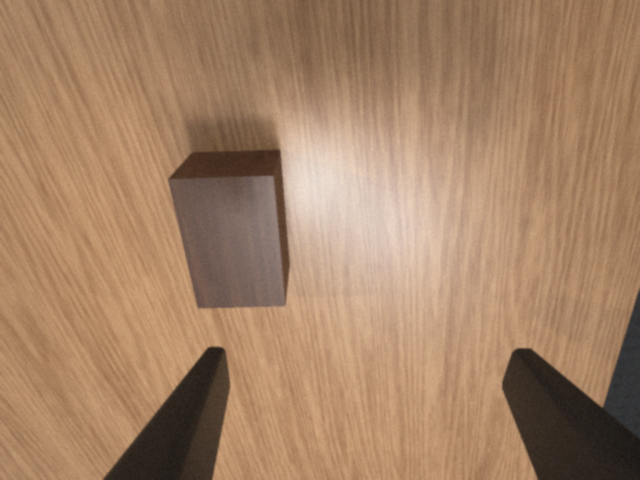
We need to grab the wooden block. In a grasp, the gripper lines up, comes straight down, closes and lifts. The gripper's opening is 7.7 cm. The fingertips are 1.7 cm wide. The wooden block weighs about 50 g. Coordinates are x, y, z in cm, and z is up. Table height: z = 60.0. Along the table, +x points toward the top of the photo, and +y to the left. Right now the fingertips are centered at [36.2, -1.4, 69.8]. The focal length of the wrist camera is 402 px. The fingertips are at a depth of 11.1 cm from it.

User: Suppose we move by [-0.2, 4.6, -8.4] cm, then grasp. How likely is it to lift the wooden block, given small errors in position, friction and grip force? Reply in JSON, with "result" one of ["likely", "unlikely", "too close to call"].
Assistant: {"result": "likely"}

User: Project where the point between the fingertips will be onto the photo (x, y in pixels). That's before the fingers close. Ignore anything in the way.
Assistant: [247, 230]

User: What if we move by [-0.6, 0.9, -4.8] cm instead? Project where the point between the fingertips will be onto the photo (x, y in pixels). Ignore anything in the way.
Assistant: [330, 281]

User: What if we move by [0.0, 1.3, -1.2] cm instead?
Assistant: [321, 336]

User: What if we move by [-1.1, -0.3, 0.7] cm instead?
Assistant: [380, 415]

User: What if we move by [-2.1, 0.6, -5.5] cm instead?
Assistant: [335, 302]

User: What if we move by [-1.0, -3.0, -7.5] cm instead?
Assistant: [414, 256]

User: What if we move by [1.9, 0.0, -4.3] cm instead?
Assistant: [357, 232]

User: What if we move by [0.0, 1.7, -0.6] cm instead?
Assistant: [306, 352]
